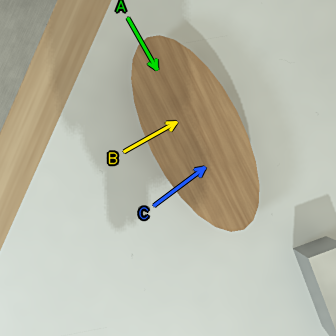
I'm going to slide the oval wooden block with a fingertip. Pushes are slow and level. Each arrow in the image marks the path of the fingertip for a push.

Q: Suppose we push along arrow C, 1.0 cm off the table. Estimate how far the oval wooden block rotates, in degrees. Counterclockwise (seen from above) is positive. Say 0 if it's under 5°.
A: 24
